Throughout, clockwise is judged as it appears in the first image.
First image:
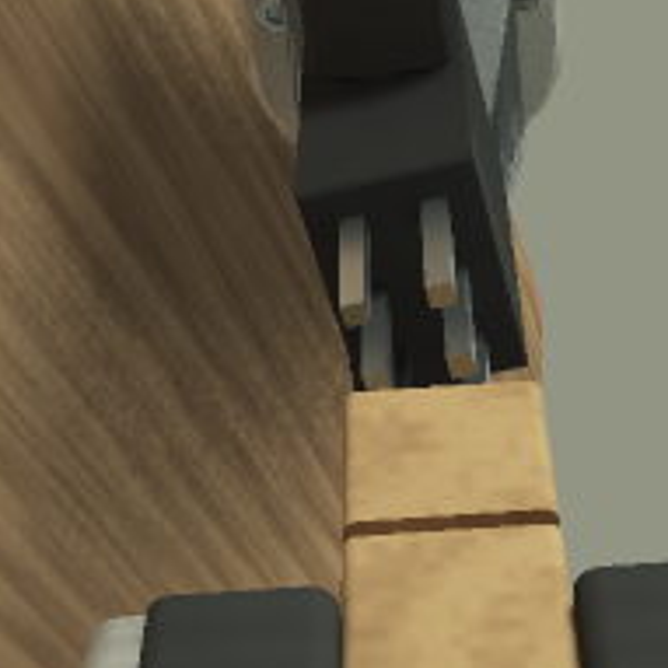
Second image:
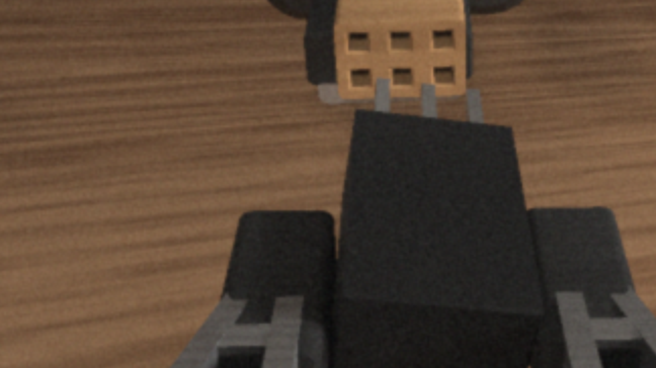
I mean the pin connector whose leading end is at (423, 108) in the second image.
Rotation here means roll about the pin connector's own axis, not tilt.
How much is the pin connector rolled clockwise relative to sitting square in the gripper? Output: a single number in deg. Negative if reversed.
-9

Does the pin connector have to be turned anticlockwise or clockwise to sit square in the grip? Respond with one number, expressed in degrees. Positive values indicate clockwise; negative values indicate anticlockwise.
9
